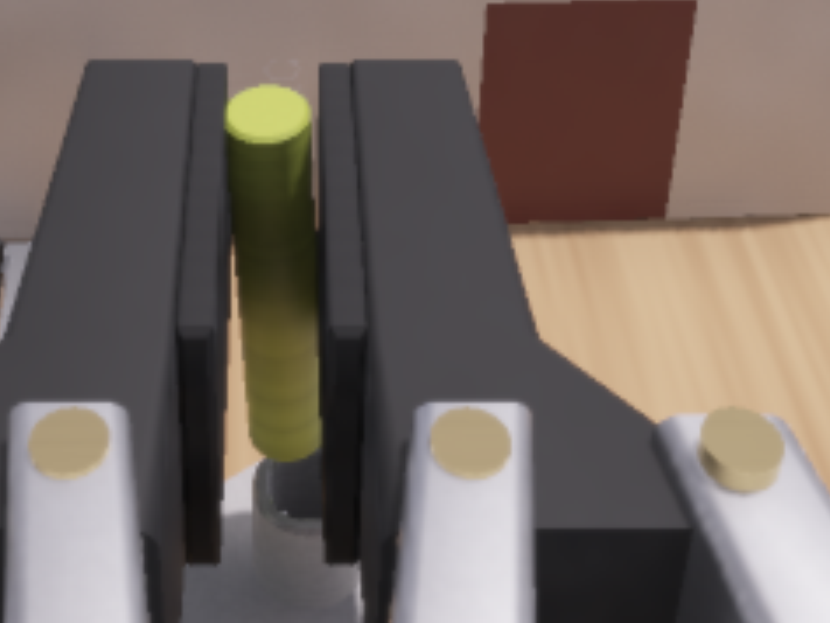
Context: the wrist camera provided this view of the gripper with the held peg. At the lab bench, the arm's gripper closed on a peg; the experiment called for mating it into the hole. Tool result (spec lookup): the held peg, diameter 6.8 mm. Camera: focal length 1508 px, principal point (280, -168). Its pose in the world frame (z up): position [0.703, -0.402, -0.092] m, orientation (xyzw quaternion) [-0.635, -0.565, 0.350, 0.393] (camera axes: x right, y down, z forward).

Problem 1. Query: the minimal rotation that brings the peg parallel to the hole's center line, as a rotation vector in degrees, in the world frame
[-3, -2, 0]
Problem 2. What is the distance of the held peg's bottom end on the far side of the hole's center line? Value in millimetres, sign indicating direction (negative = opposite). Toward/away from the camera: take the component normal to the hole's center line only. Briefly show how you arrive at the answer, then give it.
Lower end at (287, 432), hole at (310, 483)
Gap along the axis ≈ 2.9 mm
Pushed straight in, it lands at (286, 455)
Its miss has a component of 27.6 px farther from the camera
Scale that way ≈ 9.29 px/mm
Offset = 27.6 / 9.29 = 3.0 mm
Answer: +3.0
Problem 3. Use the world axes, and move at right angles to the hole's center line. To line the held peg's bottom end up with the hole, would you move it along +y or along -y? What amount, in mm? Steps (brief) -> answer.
Move right ≈ 2.1 mm, along [0.13, 0.99, 0.00]
Move farther from the camera ≈ -3.0 mm, along [-0.99, 0.13, 0.00]
y: 2.1 × 0.99 + -3.0 × 0.13 = 1.7 mm
Answer: 1.7 mm +y
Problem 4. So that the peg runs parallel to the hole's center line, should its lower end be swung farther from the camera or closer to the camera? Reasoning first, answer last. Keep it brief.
Lower end at (287, 432)
30 mm back along its center line: (270, 172)
If it were straight, that would be at (287, 162)
The difference has a component of 9.7 px closer to the camera
At about 8.12 px/mm, that's 9.7 / 8.12 = 1.2 mm
Its top leans asin(1.2 / 30) = 2° that way, so its lower end points farther from the camera
Answer: Closer
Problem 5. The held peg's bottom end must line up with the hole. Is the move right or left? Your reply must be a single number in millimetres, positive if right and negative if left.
+2.1
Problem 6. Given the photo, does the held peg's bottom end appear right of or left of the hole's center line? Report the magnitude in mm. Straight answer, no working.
2.1 mm left
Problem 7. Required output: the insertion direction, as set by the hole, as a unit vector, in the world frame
[0.00, 0.00, -1.00]
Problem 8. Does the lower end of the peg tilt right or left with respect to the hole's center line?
Right
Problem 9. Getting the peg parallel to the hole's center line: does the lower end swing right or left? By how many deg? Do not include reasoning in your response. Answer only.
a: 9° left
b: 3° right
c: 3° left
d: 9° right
c
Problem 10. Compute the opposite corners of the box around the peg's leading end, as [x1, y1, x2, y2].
[248, 401, 325, 464]
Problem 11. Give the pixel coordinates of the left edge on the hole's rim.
(268, 482)
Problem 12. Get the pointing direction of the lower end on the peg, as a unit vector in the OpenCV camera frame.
[0.05, 0.88, 0.48]
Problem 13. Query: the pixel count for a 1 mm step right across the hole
11.4
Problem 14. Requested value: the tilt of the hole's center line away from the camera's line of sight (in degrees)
40
